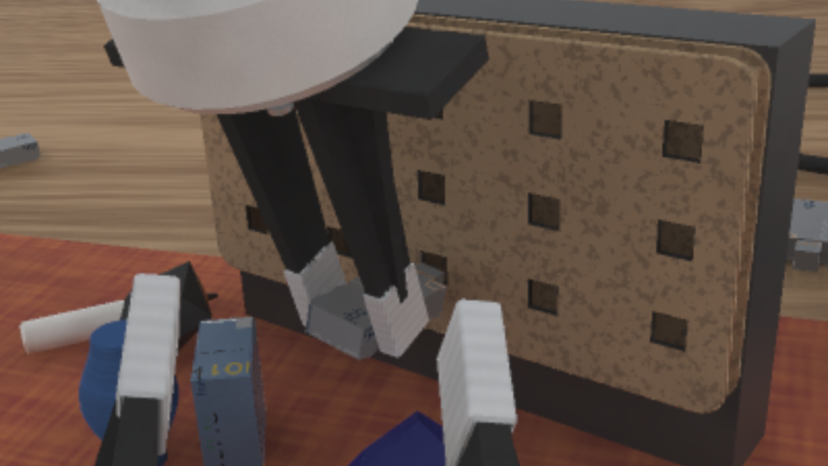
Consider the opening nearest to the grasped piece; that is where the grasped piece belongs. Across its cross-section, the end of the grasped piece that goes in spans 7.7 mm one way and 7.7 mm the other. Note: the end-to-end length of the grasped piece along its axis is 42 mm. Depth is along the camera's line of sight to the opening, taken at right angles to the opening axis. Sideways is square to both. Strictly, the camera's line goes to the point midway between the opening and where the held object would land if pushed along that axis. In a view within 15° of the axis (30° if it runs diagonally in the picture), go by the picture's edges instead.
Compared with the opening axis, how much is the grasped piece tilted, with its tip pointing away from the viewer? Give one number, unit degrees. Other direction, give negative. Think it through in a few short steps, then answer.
Tip at (431, 279)
30 mm back along its center line: (364, 314)
If it were straight, that would be at (364, 327)
The difference has a component of 6.5 px toward the viewer
At about 2.69 px/mm, that's 6.5 / 2.69 = 2.4 mm
Its back end leans asin(2.4 / 30) = 5° that way, so its tip points away from the viewer
Final answer: 5
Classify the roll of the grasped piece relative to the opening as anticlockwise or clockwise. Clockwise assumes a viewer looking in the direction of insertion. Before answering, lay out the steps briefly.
Across its tip, its midline runs from (420, 274) to (443, 285)
Matched to the opening, that would run from (419, 276) to (443, 283)
So it's rolled about 9° clockwise
Final answer: clockwise
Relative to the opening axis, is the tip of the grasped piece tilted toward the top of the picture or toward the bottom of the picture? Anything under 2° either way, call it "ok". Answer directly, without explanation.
down
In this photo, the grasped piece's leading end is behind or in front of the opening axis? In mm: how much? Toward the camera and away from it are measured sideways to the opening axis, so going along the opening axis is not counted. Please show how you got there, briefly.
Tip at (431, 279), opening at (434, 267)
Gap along the axis ≈ 1.4 mm
Pushed straight in, it lands at (434, 277)
Its miss has a component of 5.7 px away from the viewer
Scale that way ≈ 2.72 px/mm
Offset = 5.7 / 2.72 = 2.1 mm
Final answer: behind, 2.1 mm
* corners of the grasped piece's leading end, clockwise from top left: (422, 261), (445, 272), (441, 297), (417, 286)
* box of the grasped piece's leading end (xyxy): [417, 261, 445, 297]
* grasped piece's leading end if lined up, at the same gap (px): (431, 269)
